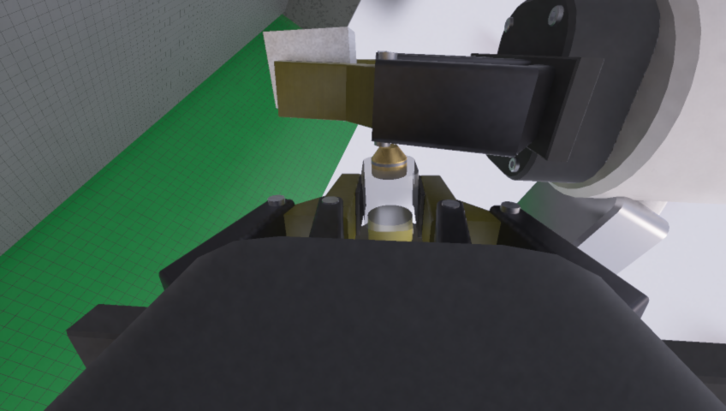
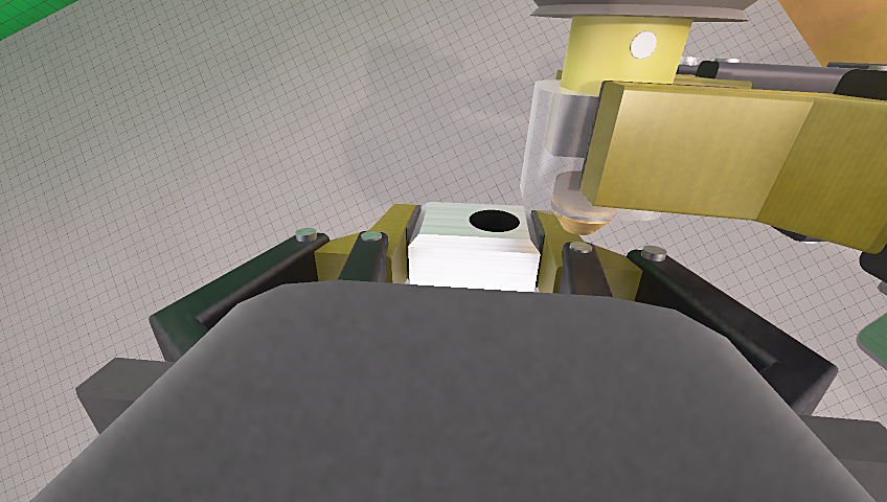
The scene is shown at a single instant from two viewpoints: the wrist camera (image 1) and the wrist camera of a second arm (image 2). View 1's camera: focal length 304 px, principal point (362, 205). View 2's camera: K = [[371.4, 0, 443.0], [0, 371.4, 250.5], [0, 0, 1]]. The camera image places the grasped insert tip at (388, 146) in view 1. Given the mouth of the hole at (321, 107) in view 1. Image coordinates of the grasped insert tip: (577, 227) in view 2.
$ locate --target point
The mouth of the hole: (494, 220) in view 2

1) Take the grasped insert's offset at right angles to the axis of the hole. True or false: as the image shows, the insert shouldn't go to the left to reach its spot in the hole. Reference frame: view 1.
False

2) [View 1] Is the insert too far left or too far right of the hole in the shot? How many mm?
Right, 22.5 mm

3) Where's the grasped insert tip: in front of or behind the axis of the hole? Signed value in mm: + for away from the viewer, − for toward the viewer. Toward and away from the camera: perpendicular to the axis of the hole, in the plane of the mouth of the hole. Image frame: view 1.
-17.2

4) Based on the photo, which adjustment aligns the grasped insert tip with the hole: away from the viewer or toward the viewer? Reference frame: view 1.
away

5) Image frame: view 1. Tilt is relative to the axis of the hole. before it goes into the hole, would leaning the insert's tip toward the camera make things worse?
no

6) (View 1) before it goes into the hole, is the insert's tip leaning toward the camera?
no
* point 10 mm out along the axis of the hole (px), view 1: (324, 134)
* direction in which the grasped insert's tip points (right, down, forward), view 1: [-0.05, -0.90, -0.43]
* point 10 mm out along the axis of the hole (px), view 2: (497, 185)
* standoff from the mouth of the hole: 10.8 mm
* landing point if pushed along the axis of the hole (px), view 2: (568, 272)
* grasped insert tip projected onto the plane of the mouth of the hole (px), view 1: (388, 112)
